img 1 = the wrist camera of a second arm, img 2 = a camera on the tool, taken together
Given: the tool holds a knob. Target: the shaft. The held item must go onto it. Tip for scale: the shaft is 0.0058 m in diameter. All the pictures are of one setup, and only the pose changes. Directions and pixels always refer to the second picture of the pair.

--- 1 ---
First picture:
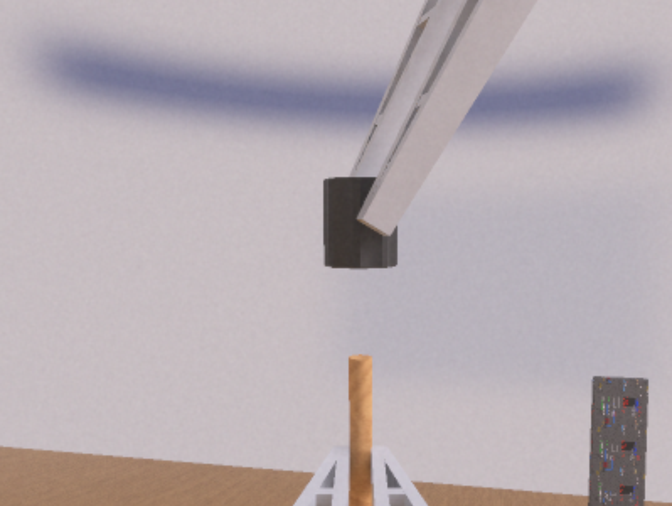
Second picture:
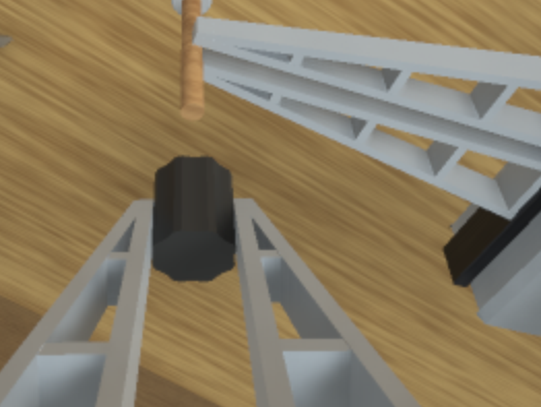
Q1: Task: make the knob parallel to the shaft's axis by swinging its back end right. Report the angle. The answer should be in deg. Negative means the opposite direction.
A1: 0
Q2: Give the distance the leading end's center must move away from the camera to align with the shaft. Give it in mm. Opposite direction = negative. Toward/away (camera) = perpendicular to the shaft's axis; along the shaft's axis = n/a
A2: 0.0
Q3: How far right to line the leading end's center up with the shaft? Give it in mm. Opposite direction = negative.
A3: 0.0
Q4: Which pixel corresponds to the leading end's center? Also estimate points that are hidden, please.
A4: [193, 181]
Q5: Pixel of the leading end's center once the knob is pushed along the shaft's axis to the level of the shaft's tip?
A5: [192, 112]

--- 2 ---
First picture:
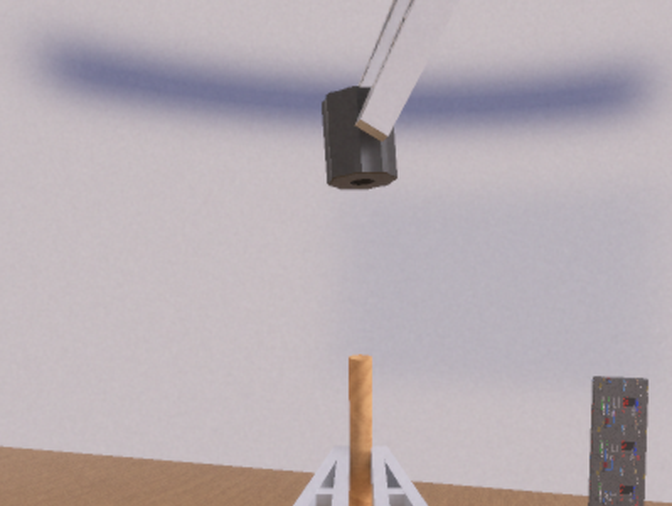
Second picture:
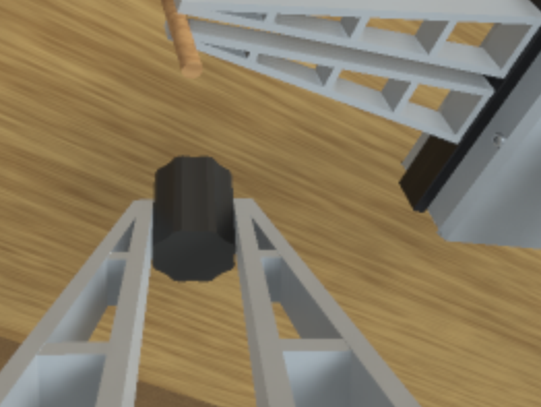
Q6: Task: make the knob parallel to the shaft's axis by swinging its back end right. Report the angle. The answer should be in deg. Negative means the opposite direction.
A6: 11
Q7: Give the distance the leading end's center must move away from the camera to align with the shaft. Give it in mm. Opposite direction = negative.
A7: 4.8
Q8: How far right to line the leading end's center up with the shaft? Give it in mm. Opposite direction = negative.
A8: 7.3
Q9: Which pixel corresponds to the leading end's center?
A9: [193, 181]
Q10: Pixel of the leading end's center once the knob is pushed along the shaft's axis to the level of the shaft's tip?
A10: [162, 64]
